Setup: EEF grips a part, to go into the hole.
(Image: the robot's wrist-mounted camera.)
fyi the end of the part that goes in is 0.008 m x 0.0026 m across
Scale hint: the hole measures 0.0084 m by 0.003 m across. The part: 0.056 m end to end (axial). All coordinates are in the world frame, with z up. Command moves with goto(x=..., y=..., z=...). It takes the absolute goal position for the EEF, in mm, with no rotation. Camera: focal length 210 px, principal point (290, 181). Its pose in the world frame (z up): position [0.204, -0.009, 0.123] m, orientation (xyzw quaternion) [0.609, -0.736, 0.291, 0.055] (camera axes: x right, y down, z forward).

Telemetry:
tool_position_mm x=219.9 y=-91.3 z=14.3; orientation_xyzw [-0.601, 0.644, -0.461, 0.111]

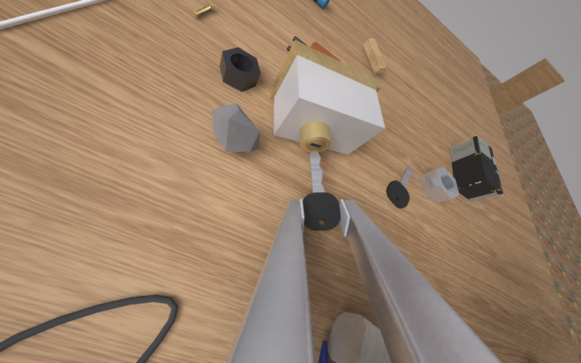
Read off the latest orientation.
[-0.601, 0.644, -0.461, 0.111]
